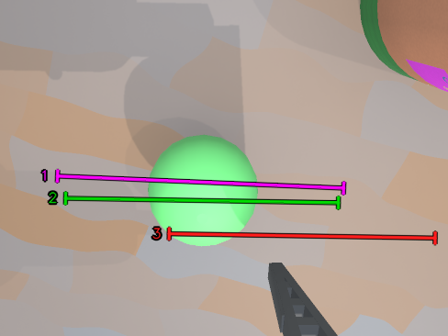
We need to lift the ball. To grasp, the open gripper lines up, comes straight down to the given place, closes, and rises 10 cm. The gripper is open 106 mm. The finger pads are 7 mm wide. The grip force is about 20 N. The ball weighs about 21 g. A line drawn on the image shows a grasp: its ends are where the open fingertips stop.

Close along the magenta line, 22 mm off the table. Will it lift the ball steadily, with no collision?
Yes
